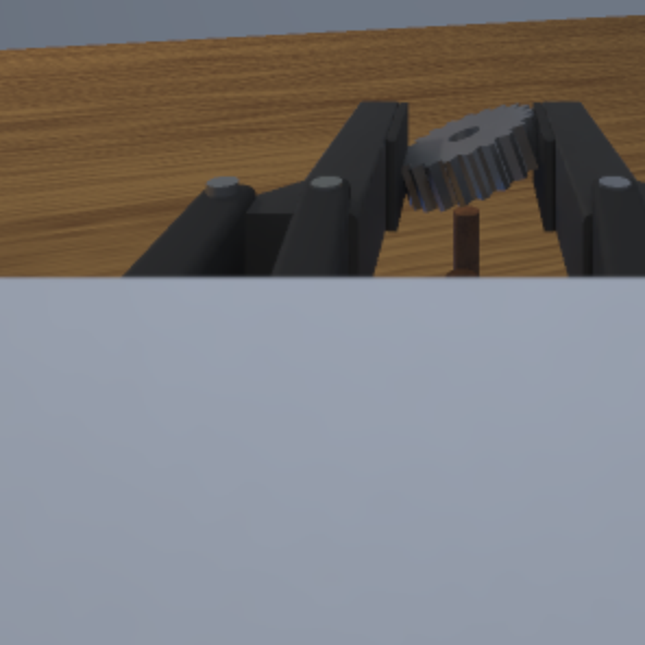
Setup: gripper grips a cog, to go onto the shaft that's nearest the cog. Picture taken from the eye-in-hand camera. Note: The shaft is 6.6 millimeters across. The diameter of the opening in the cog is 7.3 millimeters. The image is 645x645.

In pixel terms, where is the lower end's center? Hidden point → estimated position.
(478,175)
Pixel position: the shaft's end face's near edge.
(461,283)
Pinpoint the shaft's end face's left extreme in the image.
(445,276)
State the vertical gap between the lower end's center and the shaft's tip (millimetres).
20.5
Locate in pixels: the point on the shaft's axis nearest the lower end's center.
(461,178)
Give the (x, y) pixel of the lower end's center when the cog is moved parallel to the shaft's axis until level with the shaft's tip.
(478,272)
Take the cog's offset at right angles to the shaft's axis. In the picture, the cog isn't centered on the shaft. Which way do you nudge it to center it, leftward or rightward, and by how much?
Leftward, 3.6 mm
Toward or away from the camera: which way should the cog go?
Toward the camera
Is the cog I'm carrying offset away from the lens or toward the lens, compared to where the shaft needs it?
It's offset away from the lens.
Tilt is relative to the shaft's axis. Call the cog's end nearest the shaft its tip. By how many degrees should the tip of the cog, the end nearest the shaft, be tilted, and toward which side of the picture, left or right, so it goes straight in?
20° to the left
